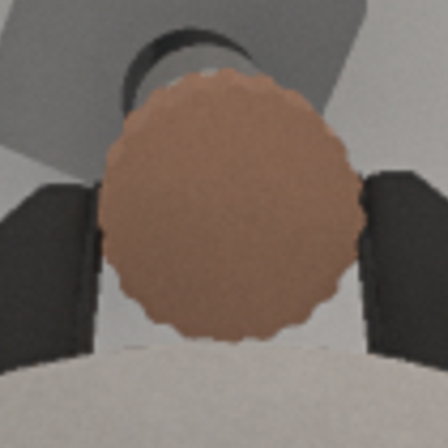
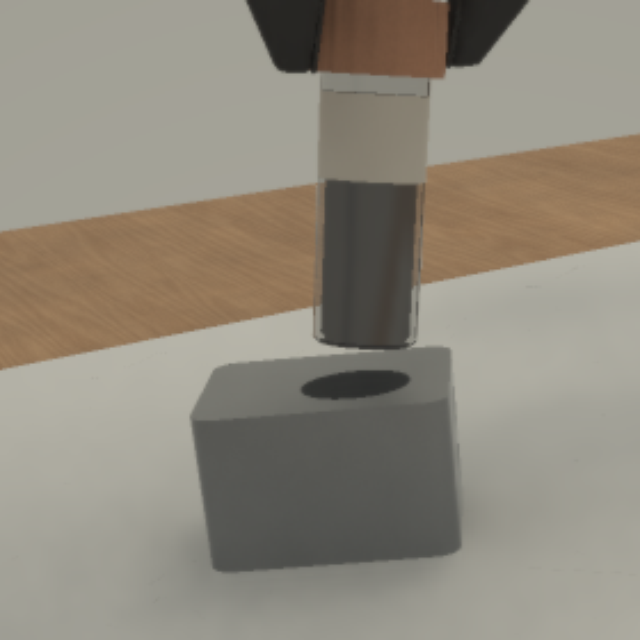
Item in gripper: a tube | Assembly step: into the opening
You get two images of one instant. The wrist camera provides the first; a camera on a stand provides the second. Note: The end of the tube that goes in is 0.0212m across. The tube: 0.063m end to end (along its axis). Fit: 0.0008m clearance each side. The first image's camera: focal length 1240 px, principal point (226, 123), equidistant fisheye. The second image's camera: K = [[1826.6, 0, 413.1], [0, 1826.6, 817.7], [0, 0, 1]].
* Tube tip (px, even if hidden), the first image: (204, 115)
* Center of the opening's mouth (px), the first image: (193, 100)
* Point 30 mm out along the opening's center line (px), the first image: (163, 143)
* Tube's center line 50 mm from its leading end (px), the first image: (224, 189)
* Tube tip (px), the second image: (364, 342)
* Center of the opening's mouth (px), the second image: (355, 384)
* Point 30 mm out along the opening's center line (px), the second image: (339, 232)
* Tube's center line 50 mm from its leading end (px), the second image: (375, 75)
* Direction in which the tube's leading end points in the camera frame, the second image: [-0.05, 0.92, 0.38]
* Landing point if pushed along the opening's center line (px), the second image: (368, 382)
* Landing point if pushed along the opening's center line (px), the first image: (210, 104)

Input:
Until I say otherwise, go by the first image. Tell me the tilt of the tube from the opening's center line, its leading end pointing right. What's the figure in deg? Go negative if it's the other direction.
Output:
-10

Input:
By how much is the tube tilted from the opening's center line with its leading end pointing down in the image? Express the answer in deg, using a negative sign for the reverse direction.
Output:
2

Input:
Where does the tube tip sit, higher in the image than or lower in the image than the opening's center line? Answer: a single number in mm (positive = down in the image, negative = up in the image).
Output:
0.6
